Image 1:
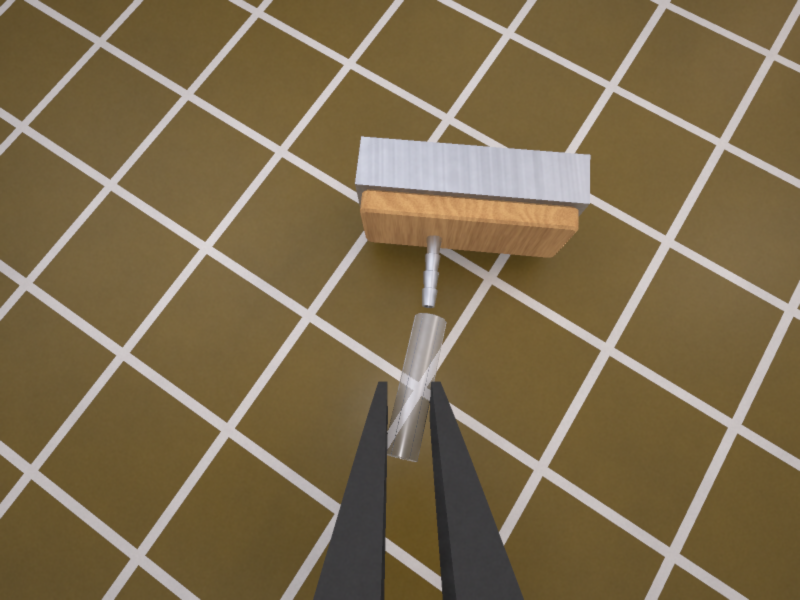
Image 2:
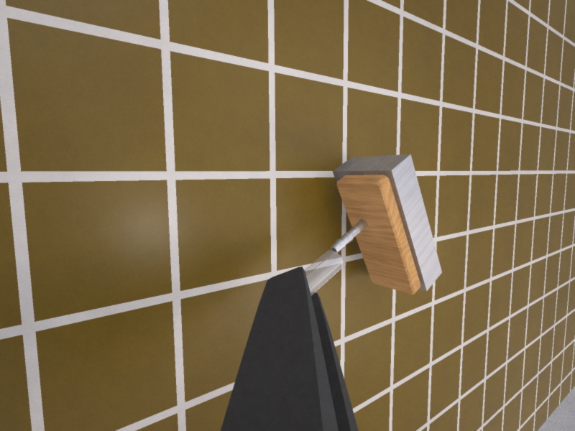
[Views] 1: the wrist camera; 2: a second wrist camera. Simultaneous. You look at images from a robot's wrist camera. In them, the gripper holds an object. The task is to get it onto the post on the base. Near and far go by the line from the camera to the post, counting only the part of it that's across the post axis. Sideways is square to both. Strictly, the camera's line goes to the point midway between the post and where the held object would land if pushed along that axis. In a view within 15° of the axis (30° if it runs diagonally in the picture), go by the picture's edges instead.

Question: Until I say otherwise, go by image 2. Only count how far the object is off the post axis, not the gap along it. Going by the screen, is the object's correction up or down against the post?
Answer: The correction is up on the screen.
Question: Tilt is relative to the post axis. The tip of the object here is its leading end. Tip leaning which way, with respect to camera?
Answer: Away from the camera.
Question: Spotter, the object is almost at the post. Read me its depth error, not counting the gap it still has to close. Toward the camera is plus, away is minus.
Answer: +3.3 mm
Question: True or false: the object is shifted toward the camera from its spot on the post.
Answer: True
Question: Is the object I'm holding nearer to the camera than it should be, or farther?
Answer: It's nearer than it should be.
